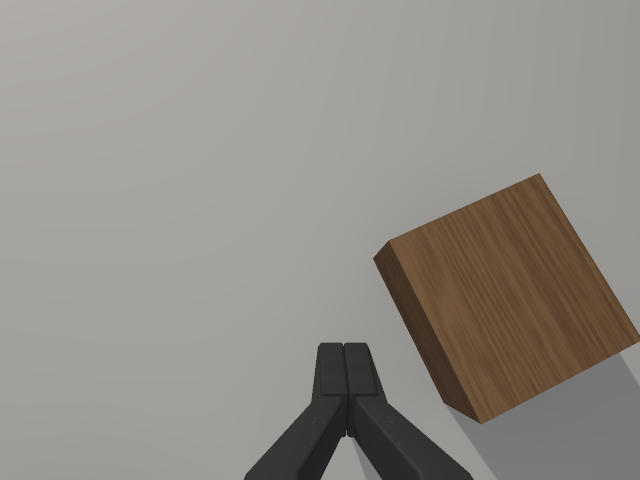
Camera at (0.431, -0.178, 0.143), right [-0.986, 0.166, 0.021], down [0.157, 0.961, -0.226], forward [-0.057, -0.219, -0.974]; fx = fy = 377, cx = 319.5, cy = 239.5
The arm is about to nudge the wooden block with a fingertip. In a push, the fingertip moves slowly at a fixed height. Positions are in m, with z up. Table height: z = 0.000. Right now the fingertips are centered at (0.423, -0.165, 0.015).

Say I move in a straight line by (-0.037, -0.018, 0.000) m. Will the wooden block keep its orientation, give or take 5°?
No.

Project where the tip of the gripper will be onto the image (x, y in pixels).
(440, 290)

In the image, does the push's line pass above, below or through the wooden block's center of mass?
Above it
